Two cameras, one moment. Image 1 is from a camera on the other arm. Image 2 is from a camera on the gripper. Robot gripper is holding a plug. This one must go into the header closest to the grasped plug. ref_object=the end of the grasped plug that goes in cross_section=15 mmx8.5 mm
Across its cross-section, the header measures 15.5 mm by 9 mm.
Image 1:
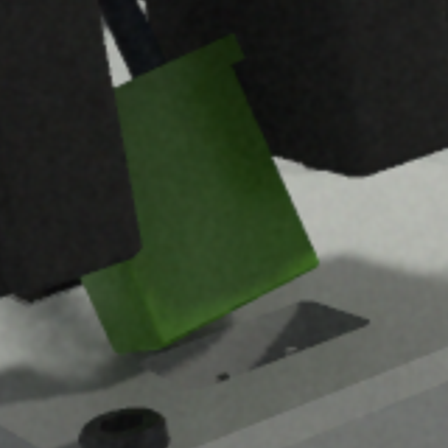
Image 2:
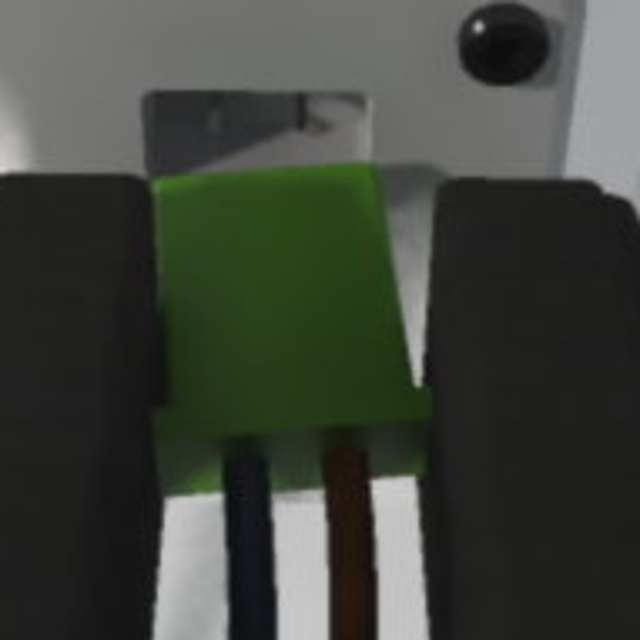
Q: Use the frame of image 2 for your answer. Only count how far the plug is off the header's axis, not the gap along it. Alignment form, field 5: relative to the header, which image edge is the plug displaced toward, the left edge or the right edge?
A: Right edge

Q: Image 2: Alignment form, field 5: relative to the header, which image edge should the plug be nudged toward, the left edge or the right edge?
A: Left edge

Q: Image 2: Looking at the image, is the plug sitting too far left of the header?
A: No

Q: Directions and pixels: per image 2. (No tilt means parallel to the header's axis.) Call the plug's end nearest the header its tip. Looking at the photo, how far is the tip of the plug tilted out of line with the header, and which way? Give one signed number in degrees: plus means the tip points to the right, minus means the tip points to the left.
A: -7.1°

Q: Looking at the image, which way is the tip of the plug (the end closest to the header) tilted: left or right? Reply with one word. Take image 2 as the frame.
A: left

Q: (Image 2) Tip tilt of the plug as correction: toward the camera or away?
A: As correction, the tip should be tilted 16.0° away from the camera.

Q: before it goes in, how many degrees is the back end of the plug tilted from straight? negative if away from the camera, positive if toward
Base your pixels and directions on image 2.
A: -16.0°

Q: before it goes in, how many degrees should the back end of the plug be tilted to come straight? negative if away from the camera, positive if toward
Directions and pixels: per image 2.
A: +16.0°

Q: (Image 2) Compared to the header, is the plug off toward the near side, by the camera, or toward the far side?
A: Toward the far side, 3.4 mm.

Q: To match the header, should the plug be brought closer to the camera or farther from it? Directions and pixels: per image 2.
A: Closer

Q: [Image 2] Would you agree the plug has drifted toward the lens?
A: No
